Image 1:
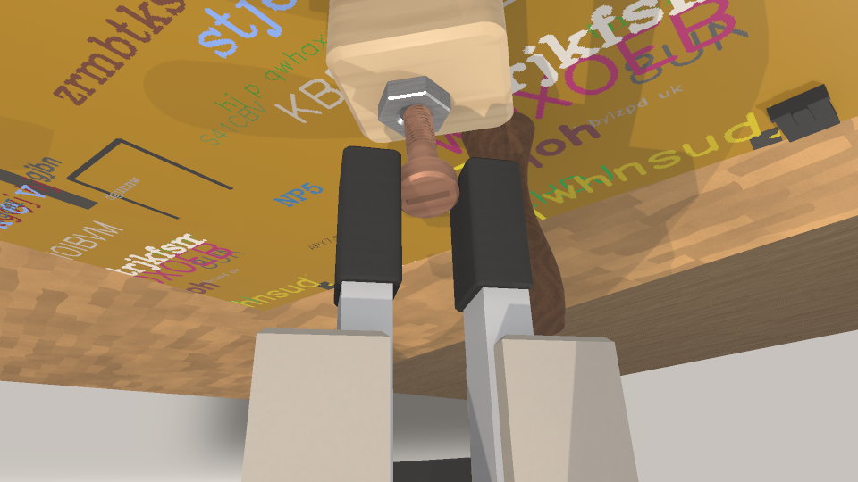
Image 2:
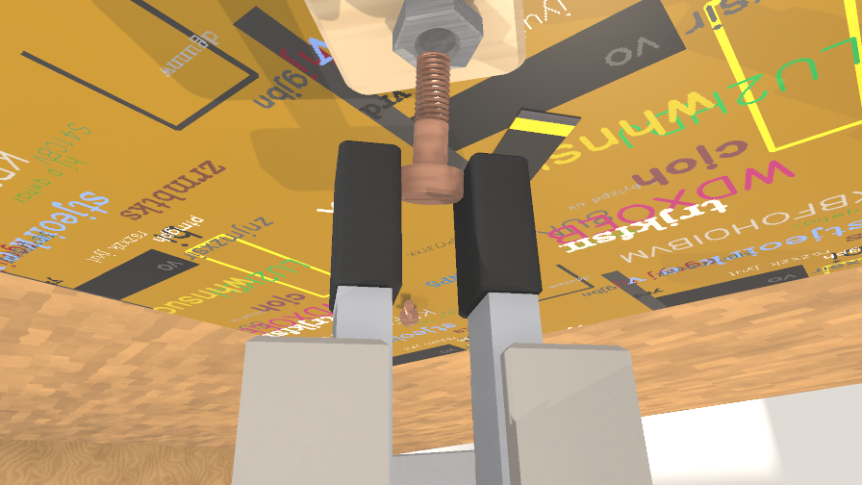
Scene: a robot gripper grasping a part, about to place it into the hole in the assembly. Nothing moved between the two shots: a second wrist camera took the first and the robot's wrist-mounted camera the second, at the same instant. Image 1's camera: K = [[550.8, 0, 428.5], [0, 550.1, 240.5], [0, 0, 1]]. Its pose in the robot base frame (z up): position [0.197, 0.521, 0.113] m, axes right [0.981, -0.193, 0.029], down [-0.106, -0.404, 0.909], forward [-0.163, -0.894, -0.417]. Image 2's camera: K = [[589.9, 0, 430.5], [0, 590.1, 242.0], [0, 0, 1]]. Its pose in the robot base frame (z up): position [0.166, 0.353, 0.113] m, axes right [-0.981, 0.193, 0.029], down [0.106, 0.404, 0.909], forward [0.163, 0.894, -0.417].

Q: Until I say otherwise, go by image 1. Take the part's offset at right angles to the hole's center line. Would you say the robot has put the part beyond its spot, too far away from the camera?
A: No
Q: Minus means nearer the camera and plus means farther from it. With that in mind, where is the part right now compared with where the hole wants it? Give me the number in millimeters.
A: -1.9 mm
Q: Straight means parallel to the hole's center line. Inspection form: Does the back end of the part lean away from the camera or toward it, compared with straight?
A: The back end leans 17° toward the camera.
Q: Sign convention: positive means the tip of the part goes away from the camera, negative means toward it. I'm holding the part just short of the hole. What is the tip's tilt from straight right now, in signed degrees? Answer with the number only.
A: 17
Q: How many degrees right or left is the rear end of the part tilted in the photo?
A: 3° right.
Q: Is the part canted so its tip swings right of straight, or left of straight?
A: Left
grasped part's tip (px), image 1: (417, 115)
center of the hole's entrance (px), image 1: (414, 116)
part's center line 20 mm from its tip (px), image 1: (425, 181)
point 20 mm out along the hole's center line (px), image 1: (416, 200)
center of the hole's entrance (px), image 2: (437, 45)
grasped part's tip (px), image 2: (433, 58)
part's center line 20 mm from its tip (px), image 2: (429, 172)
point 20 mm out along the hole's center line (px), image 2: (441, 144)
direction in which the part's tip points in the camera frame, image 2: [0.03, -0.99, 0.13]
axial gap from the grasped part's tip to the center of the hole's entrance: 1.2 mm
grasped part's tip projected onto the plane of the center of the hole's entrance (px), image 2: (433, 53)
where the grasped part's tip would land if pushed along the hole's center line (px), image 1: (417, 111)
